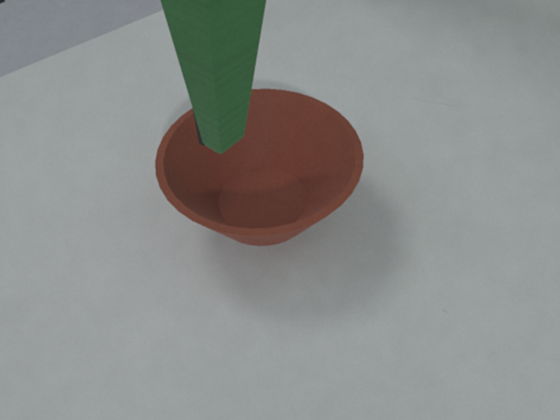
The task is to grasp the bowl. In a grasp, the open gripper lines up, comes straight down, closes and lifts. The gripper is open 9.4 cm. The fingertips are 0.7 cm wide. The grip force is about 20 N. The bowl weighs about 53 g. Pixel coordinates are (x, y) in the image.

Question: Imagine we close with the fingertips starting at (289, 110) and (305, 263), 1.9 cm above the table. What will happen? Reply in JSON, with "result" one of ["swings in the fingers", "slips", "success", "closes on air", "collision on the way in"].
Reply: {"result": "success"}
